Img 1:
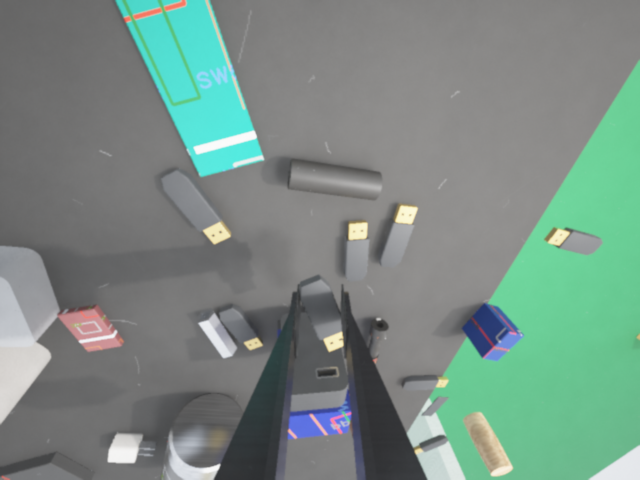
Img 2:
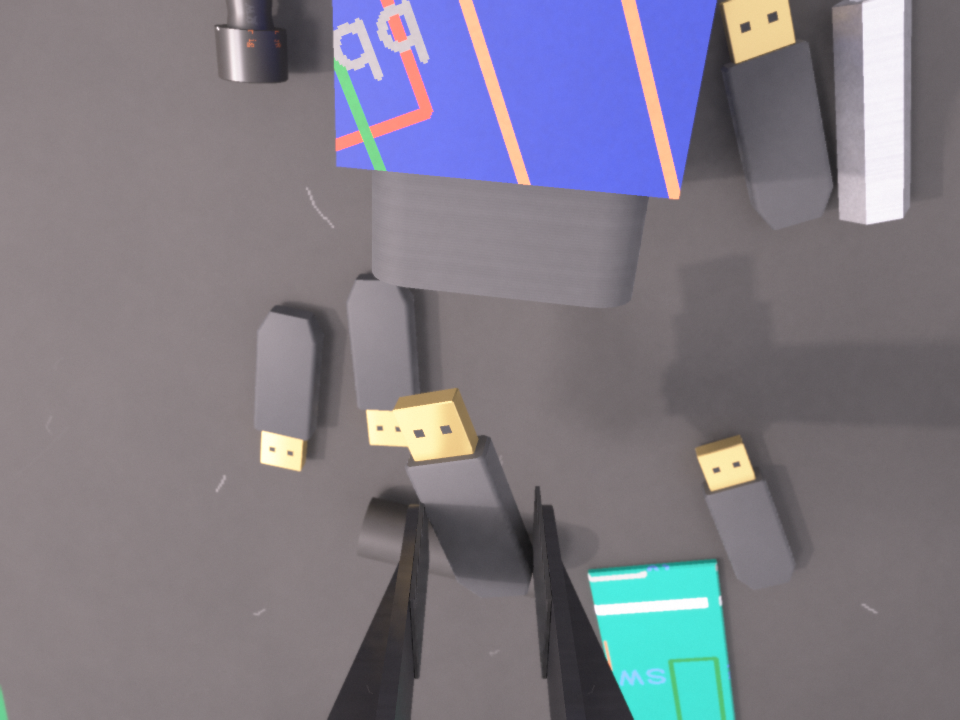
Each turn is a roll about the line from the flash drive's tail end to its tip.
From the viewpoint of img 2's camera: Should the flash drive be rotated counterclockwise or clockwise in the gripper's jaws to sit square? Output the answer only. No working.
Counterclockwise
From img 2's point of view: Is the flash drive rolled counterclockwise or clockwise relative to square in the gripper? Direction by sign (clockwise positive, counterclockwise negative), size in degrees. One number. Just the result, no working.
12
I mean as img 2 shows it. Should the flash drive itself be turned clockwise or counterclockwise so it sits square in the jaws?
Counterclockwise
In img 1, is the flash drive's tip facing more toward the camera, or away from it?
Away
